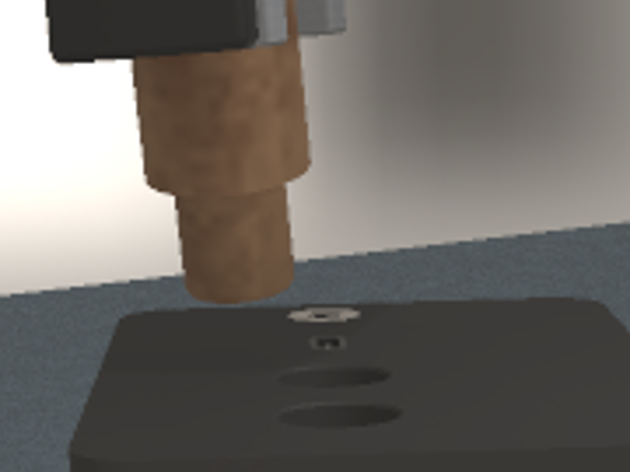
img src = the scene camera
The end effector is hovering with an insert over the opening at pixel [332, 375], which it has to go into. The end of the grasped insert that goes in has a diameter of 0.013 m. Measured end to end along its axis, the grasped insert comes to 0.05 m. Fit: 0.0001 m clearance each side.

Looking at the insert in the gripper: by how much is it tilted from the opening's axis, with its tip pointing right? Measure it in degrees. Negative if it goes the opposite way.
+3.8
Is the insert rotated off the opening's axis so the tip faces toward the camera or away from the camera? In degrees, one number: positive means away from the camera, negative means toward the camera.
+11.7
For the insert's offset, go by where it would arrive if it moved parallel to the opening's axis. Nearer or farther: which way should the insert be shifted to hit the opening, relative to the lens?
Nearer
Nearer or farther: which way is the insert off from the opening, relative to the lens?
Farther
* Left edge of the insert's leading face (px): [188, 289]
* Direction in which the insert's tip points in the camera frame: [0.10, 0.94, 0.32]
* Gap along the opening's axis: 10.3 mm
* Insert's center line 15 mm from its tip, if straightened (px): [236, 157]
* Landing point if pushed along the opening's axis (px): [243, 371]
